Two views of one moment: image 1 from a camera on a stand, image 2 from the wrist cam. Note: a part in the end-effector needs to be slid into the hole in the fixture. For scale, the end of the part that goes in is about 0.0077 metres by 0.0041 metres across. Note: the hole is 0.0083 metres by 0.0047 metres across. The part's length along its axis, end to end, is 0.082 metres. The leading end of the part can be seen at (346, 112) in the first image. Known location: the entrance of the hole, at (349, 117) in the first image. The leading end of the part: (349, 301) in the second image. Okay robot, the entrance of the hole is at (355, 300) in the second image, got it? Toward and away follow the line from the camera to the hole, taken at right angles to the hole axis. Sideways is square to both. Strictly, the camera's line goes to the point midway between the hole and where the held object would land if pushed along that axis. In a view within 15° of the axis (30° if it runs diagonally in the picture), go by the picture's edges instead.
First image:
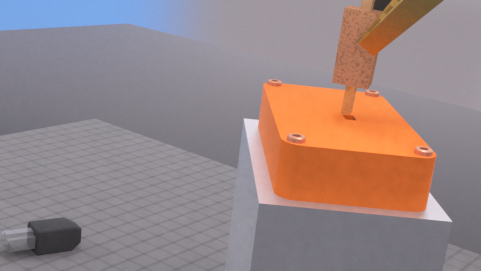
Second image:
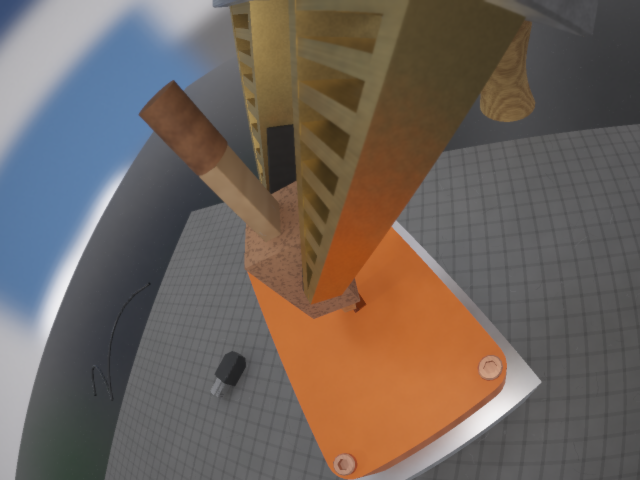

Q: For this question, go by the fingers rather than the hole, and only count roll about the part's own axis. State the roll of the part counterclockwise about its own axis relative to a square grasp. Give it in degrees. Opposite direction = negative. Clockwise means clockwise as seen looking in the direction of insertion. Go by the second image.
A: -17.2
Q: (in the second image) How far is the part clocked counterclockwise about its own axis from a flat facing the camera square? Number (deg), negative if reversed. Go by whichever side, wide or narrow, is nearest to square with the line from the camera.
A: -27.1
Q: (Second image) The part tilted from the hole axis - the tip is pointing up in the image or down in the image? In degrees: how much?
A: down, 2.7 degrees
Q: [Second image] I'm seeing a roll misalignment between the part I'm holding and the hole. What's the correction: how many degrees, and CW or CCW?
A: 17.1° CCW
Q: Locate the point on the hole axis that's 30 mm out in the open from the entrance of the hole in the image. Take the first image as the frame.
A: (360, 48)
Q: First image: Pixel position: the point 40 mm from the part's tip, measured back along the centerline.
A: (364, 19)
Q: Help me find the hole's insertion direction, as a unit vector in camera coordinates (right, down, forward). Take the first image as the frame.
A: [-0.12, 0.95, 0.27]
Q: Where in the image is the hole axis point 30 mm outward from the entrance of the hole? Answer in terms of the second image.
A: (308, 257)
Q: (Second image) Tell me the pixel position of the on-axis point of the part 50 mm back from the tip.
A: (256, 205)
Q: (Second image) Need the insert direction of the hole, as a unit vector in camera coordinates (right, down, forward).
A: [0.49, 0.51, 0.70]
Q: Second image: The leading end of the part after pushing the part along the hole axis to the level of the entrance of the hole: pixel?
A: (351, 303)
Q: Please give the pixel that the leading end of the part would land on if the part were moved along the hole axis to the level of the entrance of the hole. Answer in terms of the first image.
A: (345, 117)
